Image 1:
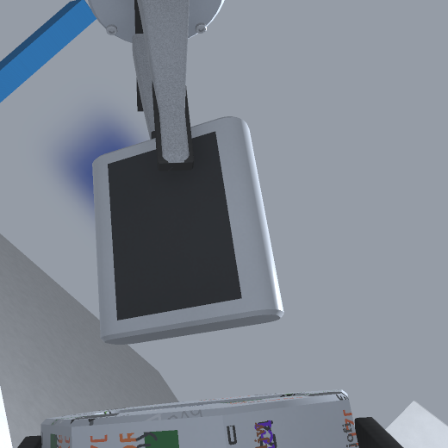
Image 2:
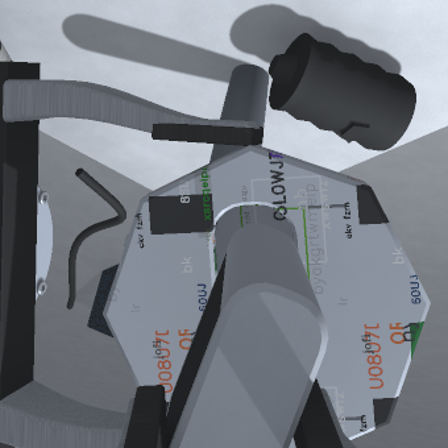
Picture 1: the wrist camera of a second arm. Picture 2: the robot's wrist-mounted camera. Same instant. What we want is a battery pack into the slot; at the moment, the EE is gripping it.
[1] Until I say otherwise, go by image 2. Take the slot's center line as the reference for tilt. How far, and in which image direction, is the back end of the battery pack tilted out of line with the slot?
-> 2° to the right
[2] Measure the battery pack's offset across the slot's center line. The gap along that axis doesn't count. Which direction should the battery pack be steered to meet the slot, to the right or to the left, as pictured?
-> It should be steered to the right.
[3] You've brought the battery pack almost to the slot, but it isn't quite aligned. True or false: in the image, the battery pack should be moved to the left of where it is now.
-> False
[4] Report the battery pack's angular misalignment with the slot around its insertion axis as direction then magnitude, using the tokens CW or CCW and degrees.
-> CW 25
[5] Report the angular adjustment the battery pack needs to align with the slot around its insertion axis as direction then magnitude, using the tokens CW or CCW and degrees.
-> CCW 25
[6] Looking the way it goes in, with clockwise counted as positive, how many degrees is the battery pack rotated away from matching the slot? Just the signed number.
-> +25
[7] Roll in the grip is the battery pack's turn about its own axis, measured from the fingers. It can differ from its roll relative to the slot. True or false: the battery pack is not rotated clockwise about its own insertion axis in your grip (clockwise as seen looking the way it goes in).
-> False
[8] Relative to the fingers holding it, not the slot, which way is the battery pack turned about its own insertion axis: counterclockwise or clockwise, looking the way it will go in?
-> Clockwise
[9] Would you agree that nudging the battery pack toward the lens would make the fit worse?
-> Yes
